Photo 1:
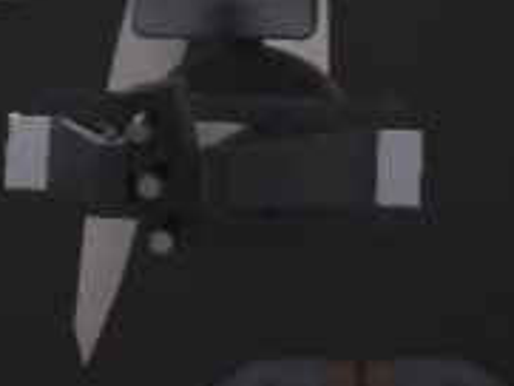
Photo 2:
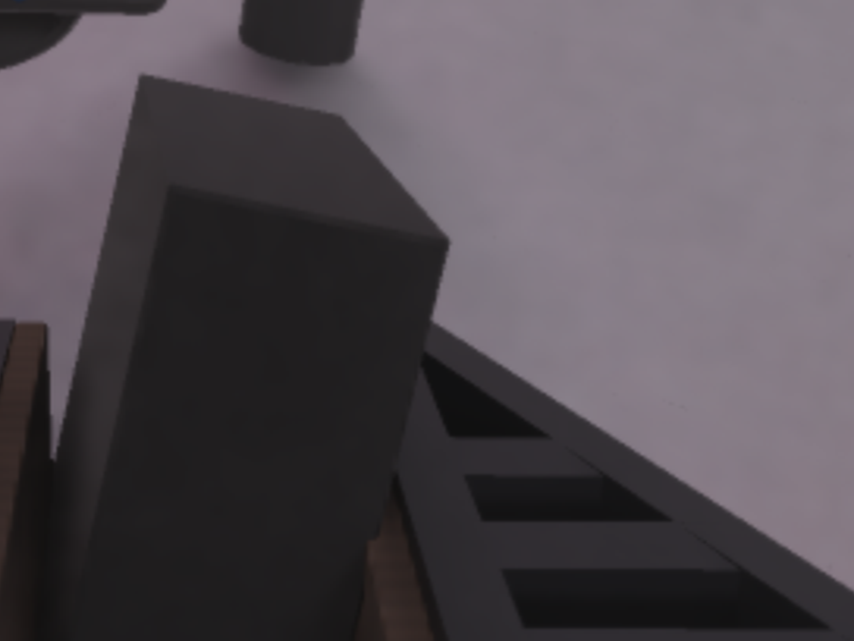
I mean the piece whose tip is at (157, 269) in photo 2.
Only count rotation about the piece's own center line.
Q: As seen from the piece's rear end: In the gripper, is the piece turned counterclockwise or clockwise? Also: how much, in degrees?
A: clockwise, 13.3 degrees

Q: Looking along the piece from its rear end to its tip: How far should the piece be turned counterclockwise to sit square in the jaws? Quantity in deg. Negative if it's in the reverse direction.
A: 13.3

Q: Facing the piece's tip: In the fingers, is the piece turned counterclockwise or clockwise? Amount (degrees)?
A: counterclockwise, 13.3 degrees

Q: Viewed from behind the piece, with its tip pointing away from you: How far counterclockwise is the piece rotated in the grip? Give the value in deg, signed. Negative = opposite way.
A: -13.3
